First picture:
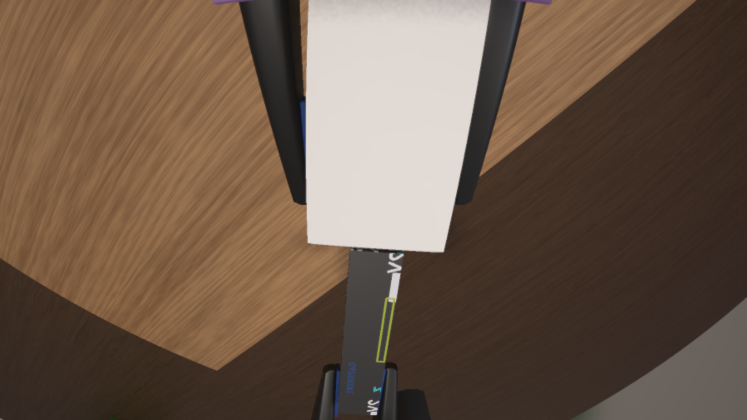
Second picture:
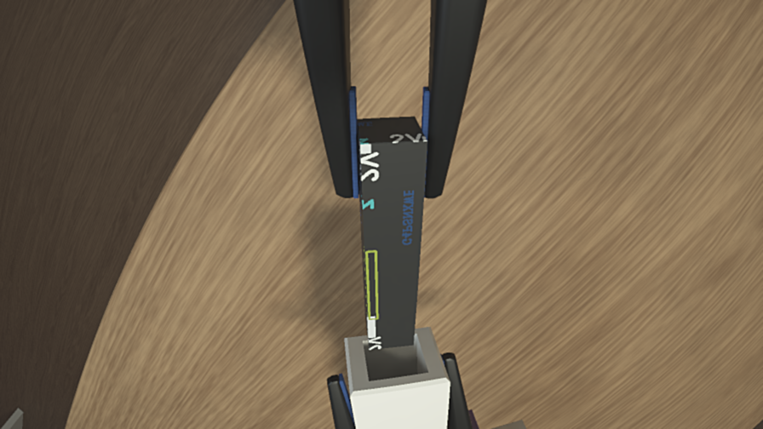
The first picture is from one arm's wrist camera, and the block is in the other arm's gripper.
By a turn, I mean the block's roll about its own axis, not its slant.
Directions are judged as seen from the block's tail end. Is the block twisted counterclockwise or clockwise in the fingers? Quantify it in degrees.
8° counterclockwise
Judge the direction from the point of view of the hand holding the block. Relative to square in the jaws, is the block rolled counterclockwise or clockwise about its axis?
Counterclockwise
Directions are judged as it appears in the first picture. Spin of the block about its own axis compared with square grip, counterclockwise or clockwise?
Clockwise
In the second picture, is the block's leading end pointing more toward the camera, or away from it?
Away
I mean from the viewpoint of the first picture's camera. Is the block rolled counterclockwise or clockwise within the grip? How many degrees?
8° clockwise
